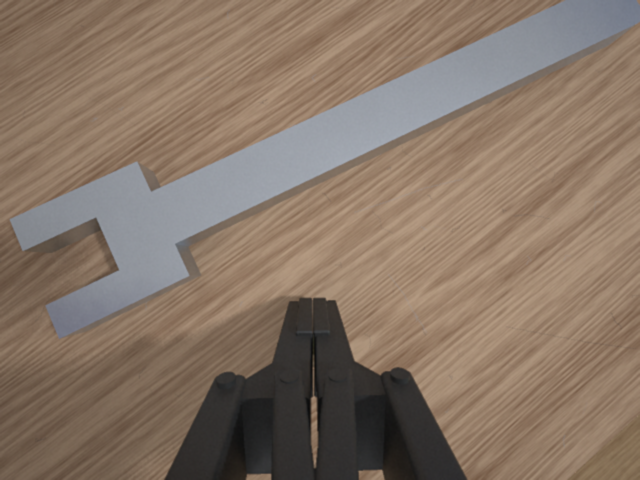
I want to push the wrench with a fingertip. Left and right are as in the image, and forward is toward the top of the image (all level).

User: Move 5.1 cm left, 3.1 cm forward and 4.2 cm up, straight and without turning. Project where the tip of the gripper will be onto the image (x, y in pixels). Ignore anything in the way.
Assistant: (133, 238)

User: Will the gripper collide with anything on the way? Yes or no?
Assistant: No

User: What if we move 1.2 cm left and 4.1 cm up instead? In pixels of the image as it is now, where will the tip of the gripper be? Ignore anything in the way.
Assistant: (270, 350)

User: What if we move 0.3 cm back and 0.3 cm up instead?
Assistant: (312, 335)

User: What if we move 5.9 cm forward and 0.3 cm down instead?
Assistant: (313, 187)

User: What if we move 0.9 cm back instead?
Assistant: (312, 346)

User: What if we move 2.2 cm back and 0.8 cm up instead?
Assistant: (312, 388)
